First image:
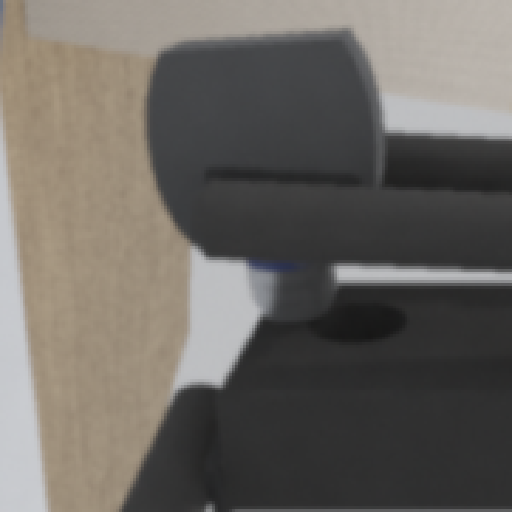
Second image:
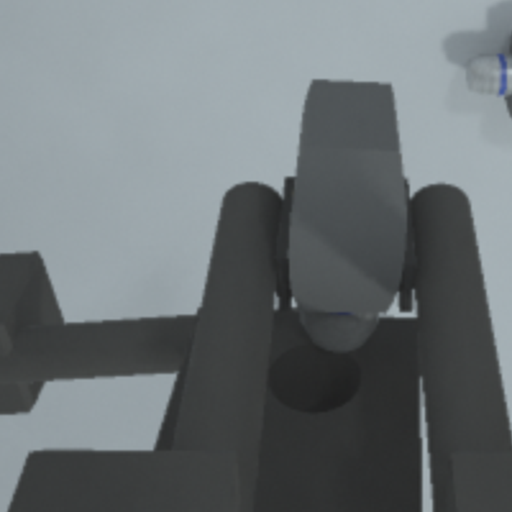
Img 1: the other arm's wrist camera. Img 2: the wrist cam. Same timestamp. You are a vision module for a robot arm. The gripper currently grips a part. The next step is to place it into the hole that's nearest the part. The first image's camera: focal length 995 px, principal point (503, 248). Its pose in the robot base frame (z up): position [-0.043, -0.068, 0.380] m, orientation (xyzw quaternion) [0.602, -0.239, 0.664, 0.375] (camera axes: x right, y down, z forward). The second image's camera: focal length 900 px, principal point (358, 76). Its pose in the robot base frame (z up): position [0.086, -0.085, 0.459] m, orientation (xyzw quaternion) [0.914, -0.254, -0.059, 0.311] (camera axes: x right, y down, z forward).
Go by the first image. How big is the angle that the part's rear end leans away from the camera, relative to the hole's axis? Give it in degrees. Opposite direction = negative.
2.7
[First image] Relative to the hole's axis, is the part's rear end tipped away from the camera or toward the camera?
Away
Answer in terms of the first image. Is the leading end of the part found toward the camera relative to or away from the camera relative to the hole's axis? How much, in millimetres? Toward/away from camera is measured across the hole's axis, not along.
Away, 4 mm
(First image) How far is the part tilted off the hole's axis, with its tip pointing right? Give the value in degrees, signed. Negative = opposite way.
3.3
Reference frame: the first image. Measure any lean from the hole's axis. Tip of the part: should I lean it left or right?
Left.
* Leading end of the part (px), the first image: (297, 310)
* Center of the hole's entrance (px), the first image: (358, 321)
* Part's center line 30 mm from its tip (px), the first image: (265, 84)
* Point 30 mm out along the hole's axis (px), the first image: (345, 93)
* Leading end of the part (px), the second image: (338, 332)
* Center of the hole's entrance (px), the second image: (314, 376)
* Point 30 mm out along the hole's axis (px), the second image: (314, 194)
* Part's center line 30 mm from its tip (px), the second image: (349, 149)
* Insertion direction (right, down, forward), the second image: [-0.02, 0.90, 0.44]
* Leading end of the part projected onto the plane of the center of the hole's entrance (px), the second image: (338, 335)
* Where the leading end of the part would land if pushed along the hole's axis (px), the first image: (297, 313)
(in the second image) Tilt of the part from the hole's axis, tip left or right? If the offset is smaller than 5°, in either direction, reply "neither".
neither
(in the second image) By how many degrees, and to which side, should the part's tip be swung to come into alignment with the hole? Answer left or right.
2.3 degrees, right
